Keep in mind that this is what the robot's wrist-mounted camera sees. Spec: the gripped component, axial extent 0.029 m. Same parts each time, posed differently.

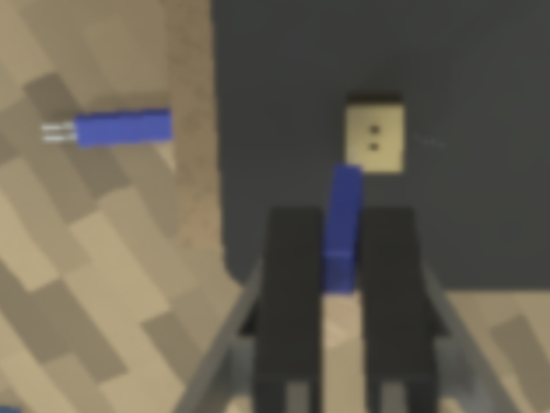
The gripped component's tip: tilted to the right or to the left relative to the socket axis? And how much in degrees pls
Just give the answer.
5 degrees right
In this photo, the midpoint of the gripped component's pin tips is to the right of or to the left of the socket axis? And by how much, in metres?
0.003 m left
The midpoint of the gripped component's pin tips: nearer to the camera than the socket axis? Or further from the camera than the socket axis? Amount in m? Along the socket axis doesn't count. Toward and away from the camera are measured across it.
0.002 m further
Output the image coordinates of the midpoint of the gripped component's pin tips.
[352, 157]
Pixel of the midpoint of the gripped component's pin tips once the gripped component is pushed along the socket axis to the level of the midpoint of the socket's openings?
[352, 152]
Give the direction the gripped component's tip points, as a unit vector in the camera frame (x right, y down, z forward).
[0.09, -0.50, 0.86]

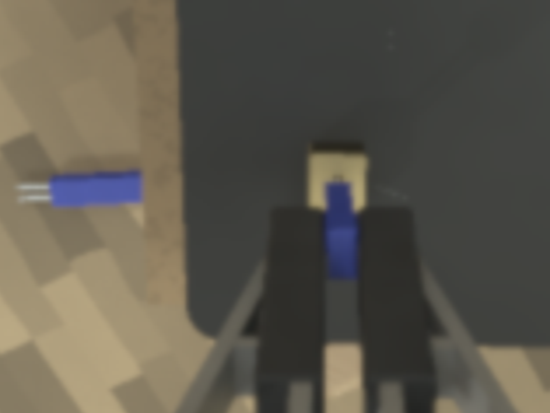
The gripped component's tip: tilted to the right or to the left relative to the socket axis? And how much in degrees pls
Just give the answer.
1 degree left
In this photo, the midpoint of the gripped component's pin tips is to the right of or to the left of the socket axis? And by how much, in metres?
0.000 m
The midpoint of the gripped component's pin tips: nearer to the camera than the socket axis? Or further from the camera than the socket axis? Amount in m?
0.000 m
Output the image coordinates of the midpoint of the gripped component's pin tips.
[337, 188]
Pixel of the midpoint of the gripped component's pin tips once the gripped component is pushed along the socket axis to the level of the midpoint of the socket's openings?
[337, 187]
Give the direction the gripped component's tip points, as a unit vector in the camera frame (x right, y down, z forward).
[0.00, -0.27, 0.96]

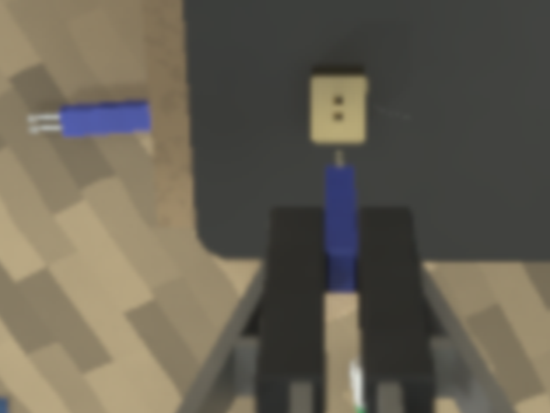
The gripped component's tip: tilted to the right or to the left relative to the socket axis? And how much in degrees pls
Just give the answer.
0 degrees
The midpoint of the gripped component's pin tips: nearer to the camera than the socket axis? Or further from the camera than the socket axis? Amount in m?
0.003 m further
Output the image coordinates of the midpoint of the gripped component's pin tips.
[339, 160]
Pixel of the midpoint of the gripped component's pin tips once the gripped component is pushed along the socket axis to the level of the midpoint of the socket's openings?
[338, 128]
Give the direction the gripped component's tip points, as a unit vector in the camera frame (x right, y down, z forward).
[0.01, -0.47, 0.88]

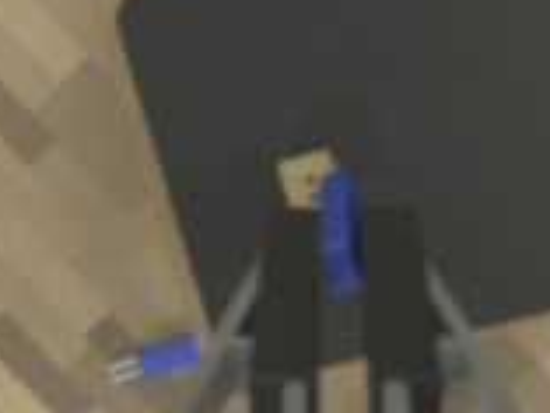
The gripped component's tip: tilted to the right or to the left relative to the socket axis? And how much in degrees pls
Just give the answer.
4 degrees left
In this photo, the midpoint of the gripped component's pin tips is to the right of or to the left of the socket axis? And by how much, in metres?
0.005 m right
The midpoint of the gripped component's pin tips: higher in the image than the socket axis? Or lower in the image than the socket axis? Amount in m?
0.005 m higher
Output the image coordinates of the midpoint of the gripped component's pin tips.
[339, 167]
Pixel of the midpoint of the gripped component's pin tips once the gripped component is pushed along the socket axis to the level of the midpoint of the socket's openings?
[343, 155]
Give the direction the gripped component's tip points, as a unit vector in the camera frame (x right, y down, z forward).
[0.01, -0.42, 0.91]

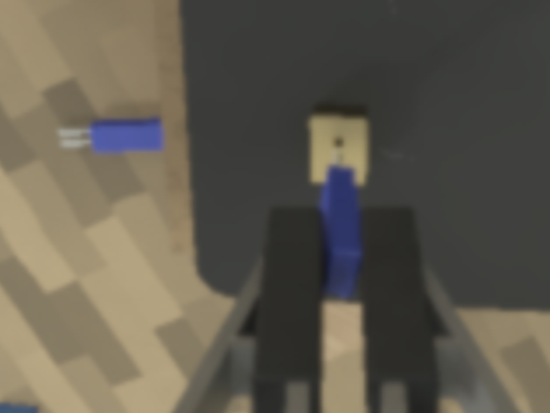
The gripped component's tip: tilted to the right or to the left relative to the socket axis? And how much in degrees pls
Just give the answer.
6 degrees left
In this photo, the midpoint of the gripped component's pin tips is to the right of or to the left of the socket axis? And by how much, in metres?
0.000 m
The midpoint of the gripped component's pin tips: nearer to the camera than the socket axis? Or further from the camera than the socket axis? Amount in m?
0.000 m
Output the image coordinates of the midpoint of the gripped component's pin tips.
[336, 159]
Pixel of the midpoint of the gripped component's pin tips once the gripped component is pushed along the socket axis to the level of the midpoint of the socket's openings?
[337, 151]
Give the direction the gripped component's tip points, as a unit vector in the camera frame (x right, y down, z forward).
[-0.01, -0.48, 0.88]

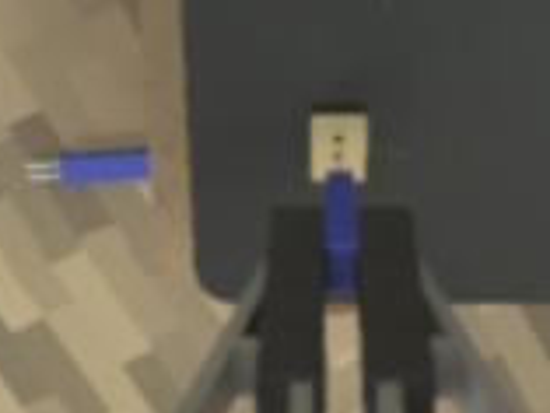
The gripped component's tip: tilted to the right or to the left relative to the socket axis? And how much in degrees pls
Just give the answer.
0 degrees
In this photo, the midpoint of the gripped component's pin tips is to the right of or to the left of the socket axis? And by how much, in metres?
0.000 m
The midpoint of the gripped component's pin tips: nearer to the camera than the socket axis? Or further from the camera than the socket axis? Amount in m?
0.000 m
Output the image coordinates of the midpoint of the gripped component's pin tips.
[339, 167]
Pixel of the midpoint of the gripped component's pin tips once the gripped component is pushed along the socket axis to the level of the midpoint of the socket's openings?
[338, 148]
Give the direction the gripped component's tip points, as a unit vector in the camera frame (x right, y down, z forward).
[0.01, -0.42, 0.91]
